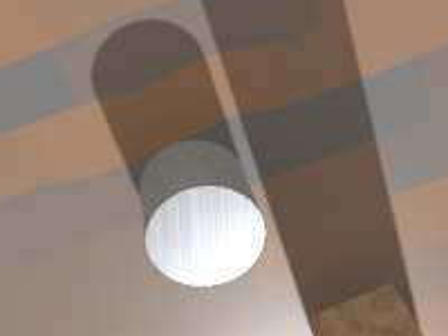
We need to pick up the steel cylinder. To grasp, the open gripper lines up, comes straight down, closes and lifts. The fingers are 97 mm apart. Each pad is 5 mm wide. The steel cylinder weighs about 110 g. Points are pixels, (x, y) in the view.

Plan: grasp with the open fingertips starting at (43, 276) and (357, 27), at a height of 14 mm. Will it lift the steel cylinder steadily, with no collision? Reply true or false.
false
